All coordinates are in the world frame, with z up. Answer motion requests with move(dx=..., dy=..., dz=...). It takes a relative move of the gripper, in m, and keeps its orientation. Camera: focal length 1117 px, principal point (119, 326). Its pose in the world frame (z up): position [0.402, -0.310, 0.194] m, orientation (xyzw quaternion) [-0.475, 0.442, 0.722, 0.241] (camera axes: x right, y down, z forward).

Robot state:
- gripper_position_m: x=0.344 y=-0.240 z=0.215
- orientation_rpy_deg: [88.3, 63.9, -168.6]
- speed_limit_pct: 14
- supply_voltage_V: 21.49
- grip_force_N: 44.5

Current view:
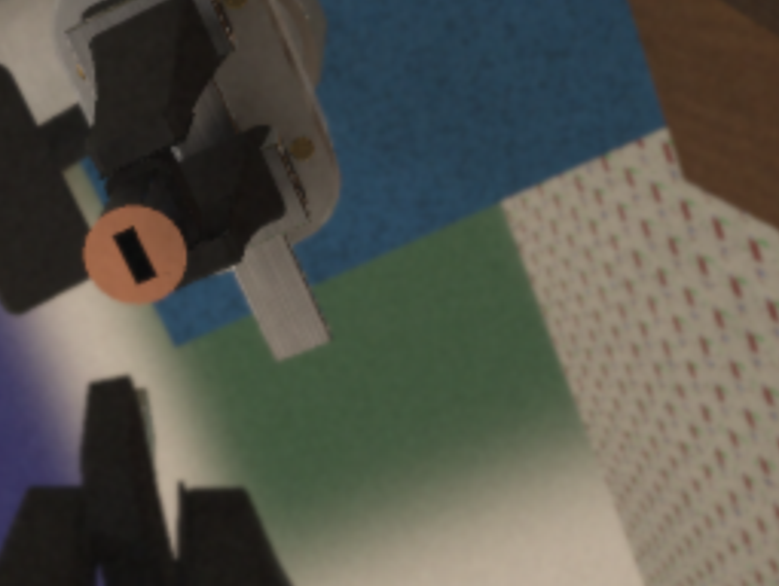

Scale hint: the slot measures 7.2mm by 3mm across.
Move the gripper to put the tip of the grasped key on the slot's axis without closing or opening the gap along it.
move(dx=0.010, dy=0.002, dz=-0.003)
